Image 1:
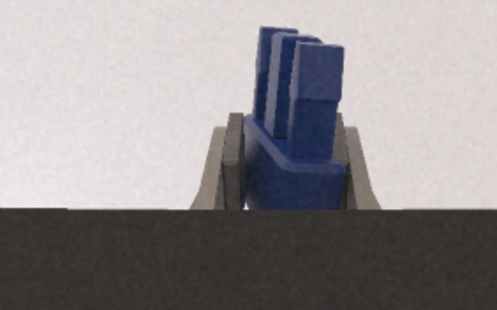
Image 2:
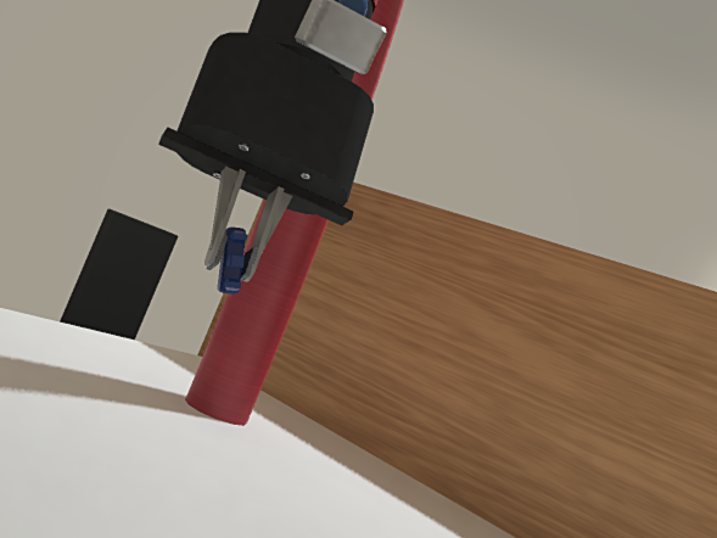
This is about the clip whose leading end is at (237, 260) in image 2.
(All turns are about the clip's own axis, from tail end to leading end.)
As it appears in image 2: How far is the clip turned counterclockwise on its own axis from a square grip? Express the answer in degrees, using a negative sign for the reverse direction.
15

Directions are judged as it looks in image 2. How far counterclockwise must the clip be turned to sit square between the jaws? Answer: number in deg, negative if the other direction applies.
-15

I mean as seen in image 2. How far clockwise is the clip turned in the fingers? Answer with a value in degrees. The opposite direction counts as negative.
-15

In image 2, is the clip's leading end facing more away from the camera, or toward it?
Toward

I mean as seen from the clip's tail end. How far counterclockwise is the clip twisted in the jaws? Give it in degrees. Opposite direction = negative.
-15
